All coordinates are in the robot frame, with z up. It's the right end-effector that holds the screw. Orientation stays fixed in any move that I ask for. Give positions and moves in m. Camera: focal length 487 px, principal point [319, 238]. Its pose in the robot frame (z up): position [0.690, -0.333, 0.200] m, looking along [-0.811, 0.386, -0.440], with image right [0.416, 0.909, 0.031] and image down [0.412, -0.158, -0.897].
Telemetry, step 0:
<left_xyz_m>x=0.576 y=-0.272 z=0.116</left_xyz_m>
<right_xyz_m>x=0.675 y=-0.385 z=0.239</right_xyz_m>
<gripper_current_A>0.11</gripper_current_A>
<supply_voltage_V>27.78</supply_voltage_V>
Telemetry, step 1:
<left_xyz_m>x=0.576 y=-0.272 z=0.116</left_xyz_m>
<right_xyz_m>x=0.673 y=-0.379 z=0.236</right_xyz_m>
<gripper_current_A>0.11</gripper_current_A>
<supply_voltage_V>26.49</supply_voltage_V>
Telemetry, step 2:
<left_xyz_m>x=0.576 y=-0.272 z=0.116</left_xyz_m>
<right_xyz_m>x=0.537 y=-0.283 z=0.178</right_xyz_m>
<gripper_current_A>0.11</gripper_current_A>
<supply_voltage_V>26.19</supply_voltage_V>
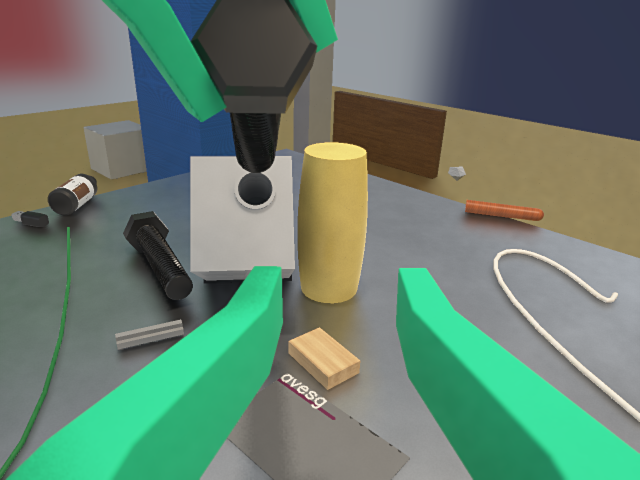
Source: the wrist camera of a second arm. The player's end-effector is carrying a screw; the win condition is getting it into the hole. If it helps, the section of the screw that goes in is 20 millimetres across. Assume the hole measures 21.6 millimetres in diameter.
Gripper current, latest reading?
0.11 A
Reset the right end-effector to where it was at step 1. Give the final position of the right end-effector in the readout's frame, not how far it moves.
x=0.673 y=-0.379 z=0.236
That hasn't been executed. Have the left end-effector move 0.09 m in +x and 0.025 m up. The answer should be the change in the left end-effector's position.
x=0.090 y=0.000 z=0.025
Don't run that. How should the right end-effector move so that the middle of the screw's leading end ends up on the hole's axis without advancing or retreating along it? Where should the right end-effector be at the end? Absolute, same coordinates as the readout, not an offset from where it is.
x=0.537 y=-0.285 z=0.177
